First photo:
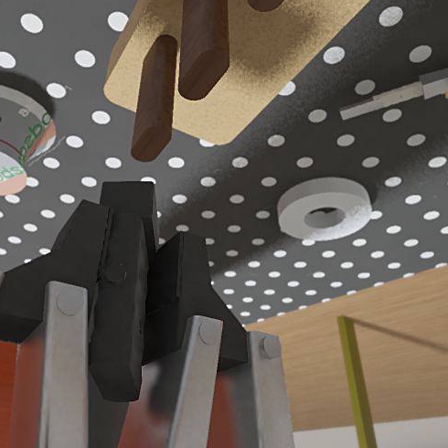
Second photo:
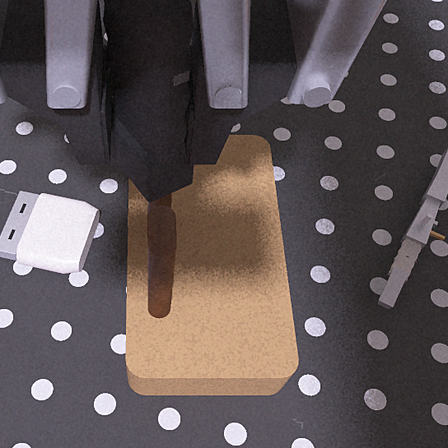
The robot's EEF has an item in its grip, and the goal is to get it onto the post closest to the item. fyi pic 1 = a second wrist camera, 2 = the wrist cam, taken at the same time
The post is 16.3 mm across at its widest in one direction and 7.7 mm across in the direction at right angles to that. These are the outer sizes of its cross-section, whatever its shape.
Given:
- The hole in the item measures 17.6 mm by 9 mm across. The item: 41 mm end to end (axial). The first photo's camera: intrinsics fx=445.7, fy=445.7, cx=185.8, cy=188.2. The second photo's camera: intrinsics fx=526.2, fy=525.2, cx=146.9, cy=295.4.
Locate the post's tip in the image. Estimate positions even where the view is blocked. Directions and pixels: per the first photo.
(150, 145)

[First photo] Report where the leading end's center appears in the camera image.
(132, 208)

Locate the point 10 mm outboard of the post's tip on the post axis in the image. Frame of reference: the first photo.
(147, 173)

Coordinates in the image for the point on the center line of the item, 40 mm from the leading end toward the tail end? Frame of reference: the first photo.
(115, 380)

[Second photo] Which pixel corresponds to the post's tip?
(162, 230)

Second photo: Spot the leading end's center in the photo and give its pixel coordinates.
(148, 165)

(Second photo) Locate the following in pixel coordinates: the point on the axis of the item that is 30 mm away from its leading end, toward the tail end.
(145, 43)

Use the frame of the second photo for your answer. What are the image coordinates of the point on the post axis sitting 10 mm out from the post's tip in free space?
(163, 208)

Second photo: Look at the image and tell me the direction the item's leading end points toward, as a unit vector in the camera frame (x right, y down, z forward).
[0.02, 0.53, 0.85]

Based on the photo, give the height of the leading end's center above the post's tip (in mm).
24 mm

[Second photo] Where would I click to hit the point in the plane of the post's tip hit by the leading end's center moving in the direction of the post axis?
(148, 223)

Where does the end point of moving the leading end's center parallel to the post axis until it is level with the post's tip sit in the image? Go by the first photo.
(141, 136)

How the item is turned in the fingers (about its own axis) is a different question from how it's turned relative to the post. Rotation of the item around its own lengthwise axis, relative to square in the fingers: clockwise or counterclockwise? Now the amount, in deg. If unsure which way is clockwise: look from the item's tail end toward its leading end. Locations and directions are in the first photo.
Counterclockwise, 31°

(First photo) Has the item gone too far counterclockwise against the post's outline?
Yes

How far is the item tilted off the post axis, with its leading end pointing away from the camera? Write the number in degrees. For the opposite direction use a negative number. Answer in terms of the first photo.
6

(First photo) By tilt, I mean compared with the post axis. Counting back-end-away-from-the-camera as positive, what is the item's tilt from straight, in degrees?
-6 degrees

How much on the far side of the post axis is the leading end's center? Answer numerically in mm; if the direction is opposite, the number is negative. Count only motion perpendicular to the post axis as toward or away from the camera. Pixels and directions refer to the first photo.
-3

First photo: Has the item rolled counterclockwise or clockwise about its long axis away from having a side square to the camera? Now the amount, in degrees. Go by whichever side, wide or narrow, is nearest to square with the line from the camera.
Counterclockwise, 10°

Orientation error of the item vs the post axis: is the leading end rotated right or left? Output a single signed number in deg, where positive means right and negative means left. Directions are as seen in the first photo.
-1

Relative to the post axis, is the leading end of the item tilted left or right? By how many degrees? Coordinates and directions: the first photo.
Left, 1°

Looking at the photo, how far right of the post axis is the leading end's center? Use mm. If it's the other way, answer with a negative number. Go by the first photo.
-3

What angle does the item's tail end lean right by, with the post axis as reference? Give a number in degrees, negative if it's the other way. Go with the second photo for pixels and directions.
-1

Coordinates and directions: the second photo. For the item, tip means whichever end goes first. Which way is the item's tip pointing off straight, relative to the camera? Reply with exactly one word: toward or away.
toward

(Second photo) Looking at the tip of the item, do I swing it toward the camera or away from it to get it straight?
Away

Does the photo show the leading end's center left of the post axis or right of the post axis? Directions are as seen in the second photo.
Left
